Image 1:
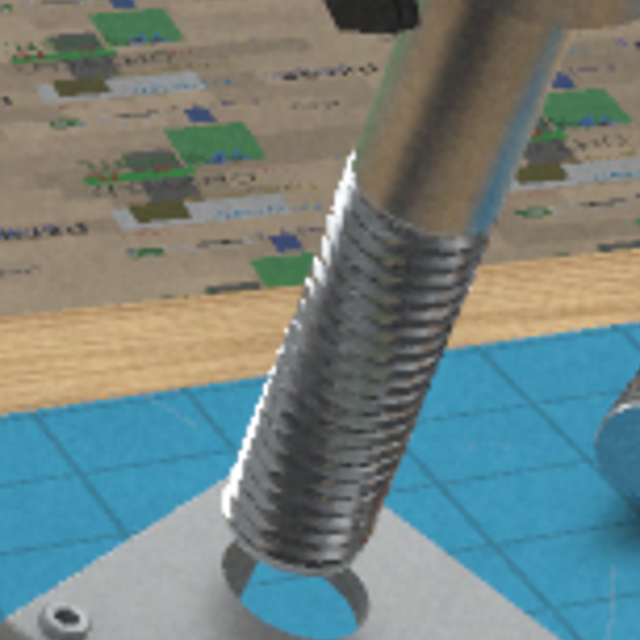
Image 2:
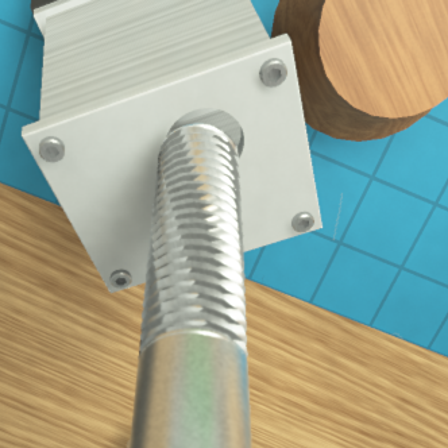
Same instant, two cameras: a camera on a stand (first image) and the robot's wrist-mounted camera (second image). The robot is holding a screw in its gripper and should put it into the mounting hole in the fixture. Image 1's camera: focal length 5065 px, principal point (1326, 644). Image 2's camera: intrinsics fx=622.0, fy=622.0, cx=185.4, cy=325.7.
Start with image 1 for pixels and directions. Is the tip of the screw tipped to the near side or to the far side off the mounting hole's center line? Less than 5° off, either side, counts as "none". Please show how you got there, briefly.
Tip at (294, 524)
50 mm back along its center line: (397, 259)
If it were straight, that would be at (437, 240)
The difference has a component of 30.4 px to the near side
At about 4.3 px/mm, that's 30.4 / 4.3 = 7.1 mm
Its back end leans asin(7.1 / 50) = 8° that way, so its tip points to the far side
=> far side
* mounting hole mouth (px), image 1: (296, 584)
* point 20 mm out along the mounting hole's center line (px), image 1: (351, 476)
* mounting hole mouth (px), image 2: (204, 145)
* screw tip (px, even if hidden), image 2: (198, 157)
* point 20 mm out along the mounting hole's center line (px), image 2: (216, 191)
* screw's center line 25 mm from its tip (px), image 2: (196, 223)
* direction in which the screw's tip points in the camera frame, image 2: [0.03, -0.75, 0.66]
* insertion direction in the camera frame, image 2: [-0.13, -0.73, 0.67]
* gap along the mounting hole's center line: 9.5 mm
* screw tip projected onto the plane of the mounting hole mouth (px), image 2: (193, 137)
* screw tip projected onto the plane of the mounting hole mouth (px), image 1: (268, 575)
